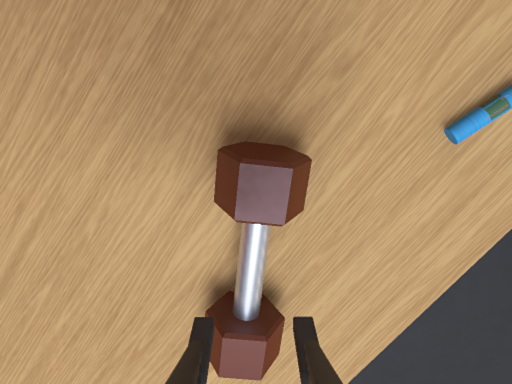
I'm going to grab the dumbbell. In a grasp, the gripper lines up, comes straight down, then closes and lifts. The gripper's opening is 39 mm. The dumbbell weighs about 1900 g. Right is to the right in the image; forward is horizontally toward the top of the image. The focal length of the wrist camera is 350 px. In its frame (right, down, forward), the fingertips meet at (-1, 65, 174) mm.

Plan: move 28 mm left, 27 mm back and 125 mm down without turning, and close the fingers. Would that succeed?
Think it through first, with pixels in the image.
Open fingertips: (198, 248) and (243, 247)
Their height above the table: 25 mm
Way in: a finger hits the dumbbell at (252, 263).
Answer: No.
